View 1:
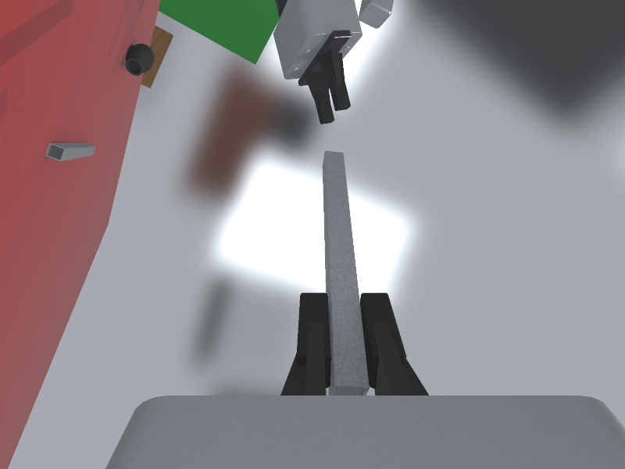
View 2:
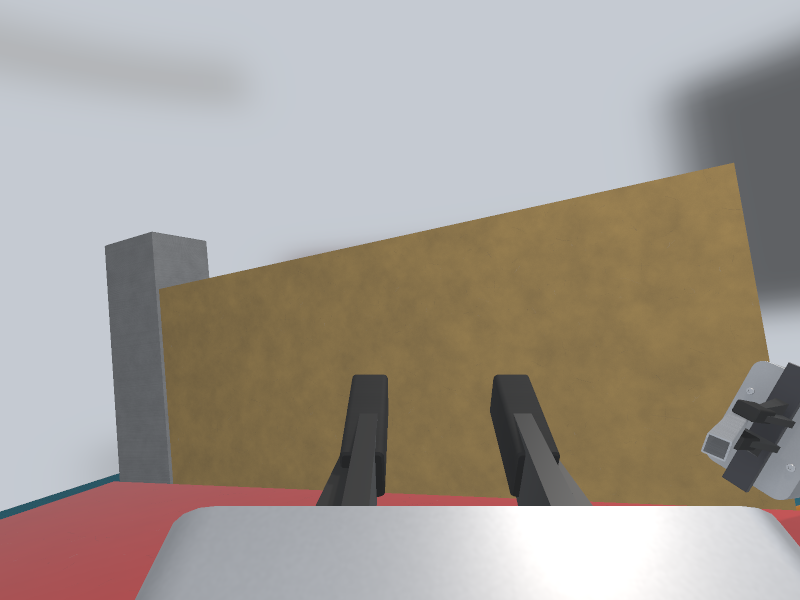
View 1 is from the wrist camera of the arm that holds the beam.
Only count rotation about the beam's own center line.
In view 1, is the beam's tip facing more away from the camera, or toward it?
Away
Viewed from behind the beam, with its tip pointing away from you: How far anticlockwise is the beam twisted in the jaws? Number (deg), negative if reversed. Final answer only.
-7
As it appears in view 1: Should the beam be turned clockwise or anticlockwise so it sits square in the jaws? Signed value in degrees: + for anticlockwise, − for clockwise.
+7
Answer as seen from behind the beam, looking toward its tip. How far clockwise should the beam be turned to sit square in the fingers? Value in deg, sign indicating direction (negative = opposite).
-7
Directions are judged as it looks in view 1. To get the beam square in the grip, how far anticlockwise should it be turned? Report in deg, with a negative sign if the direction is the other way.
+7
